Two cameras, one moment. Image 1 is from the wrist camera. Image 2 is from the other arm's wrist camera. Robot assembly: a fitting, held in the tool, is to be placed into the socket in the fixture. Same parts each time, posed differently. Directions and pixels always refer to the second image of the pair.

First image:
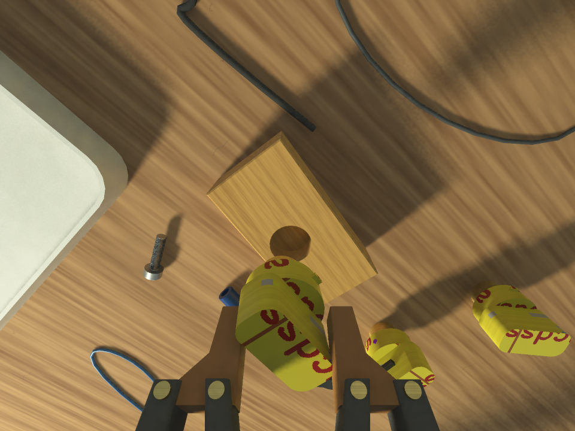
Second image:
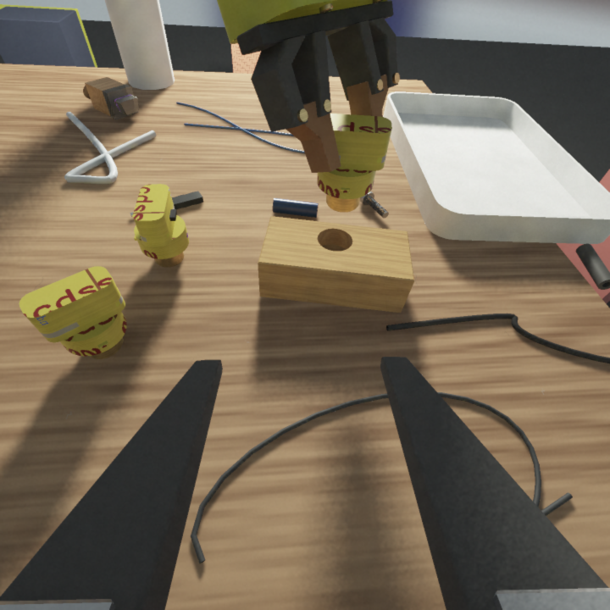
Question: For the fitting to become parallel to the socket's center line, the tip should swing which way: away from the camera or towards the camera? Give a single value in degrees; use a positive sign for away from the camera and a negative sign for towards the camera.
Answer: -2.9

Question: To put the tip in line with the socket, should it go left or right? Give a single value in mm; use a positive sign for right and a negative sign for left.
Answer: -0.9

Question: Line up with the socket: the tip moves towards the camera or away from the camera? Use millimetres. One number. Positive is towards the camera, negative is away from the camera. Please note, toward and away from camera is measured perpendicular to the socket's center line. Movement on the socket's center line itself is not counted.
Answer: 5.0

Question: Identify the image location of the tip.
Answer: (342, 202)

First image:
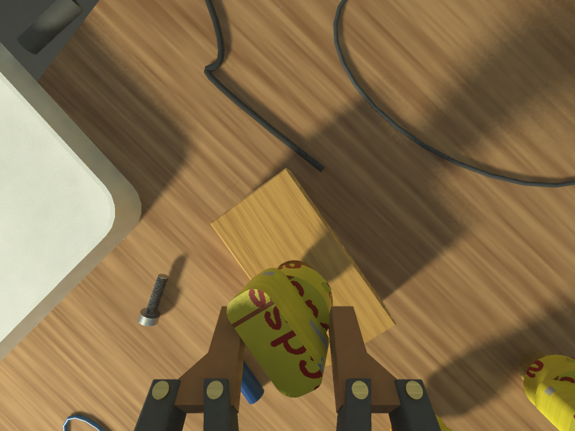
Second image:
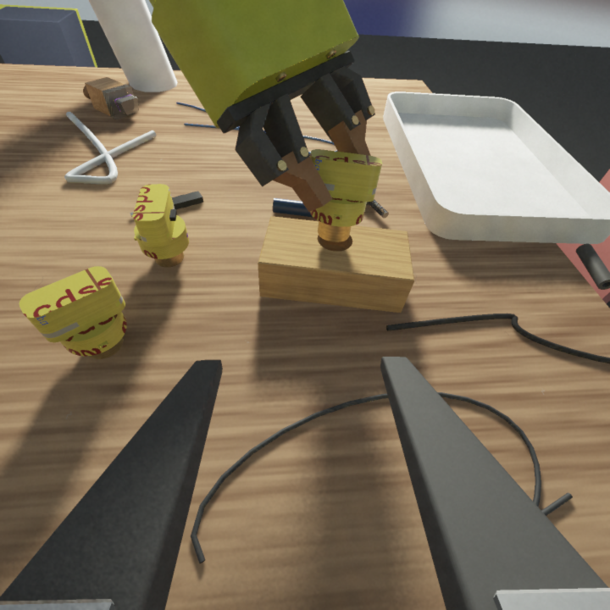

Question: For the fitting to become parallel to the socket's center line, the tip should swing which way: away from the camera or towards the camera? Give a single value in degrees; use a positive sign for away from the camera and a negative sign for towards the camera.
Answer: 10.5

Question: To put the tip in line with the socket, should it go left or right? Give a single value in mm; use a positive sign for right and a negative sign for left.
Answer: 1.6

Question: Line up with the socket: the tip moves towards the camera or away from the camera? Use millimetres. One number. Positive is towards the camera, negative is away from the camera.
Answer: -3.2

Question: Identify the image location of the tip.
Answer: (333, 234)

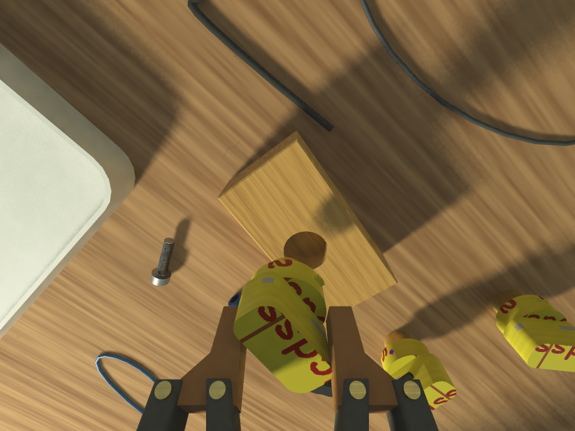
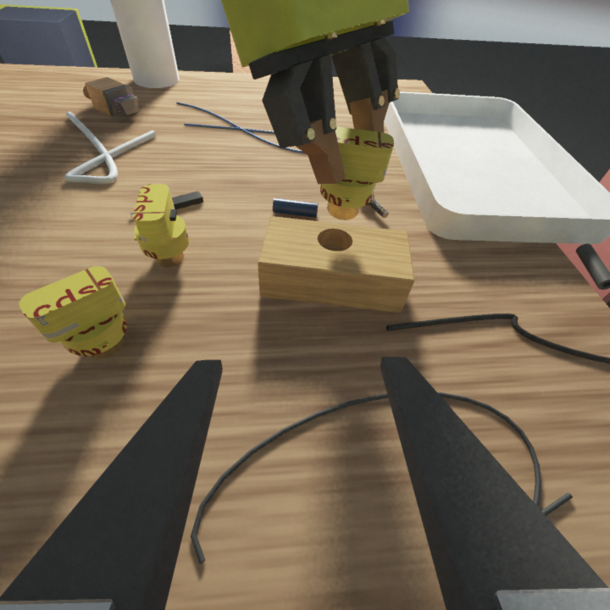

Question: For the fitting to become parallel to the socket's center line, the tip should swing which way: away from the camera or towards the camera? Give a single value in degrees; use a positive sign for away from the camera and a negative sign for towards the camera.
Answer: -1.5

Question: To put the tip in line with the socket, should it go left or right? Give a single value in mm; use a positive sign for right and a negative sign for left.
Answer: -1.7

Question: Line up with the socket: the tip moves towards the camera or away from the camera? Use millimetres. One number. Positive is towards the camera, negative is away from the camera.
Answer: 10.0

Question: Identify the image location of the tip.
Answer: (342, 210)

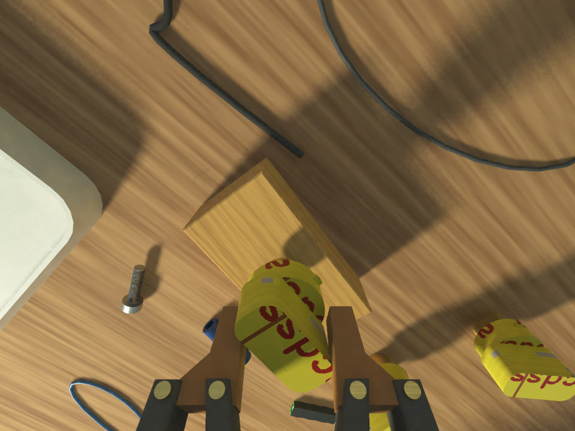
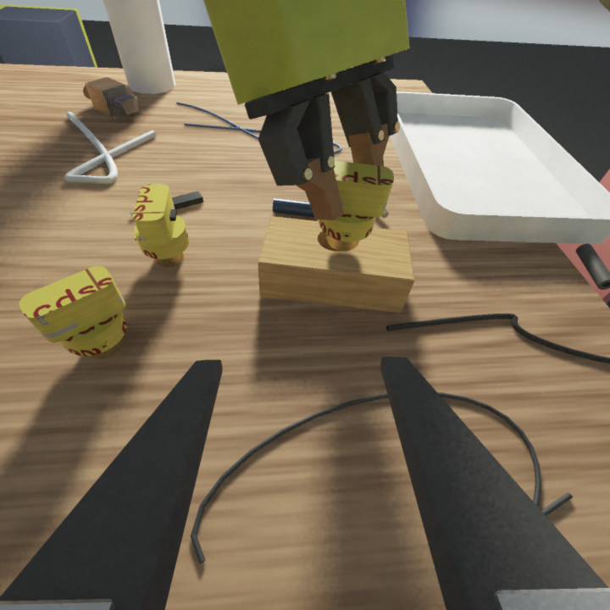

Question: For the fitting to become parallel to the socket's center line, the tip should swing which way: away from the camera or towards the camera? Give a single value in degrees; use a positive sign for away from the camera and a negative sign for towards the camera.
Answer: -3.3

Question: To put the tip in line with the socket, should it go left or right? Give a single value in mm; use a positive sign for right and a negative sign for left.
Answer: -4.6

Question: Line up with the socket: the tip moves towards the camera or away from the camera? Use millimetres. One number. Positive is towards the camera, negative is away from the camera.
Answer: -6.5

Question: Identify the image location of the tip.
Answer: (342, 240)
